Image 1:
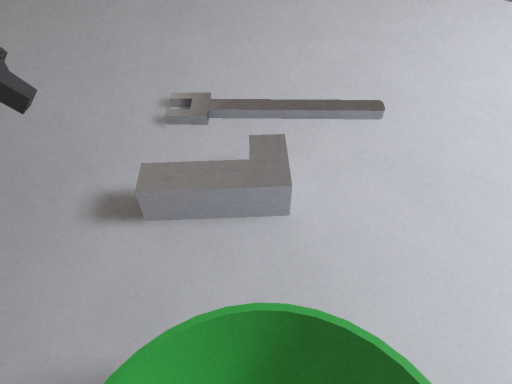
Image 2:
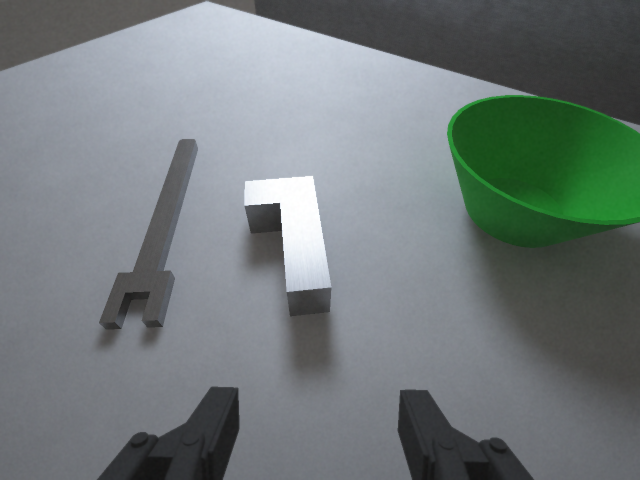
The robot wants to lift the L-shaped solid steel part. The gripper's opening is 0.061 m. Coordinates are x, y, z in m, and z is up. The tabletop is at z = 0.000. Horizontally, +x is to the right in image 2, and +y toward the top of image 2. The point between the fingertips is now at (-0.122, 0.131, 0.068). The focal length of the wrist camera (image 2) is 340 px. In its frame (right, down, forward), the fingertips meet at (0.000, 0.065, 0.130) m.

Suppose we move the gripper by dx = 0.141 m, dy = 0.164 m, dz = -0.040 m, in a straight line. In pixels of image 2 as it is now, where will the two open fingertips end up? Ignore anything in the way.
(460, 193) and (539, 194)

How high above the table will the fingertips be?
0.028 m

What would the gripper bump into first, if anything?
The bowl
